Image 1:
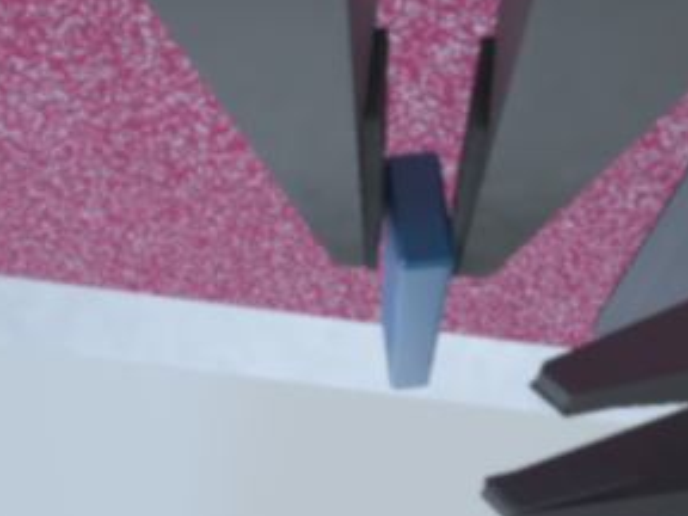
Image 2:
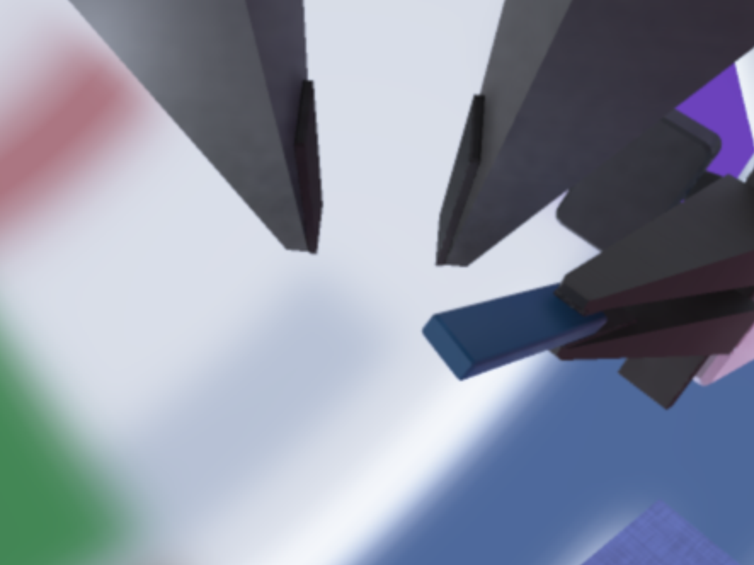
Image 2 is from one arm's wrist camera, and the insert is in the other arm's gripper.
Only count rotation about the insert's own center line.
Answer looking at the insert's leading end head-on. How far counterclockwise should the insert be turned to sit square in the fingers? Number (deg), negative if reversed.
12
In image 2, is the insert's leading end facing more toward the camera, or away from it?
toward
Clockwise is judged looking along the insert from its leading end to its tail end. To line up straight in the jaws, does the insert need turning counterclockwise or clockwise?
counterclockwise
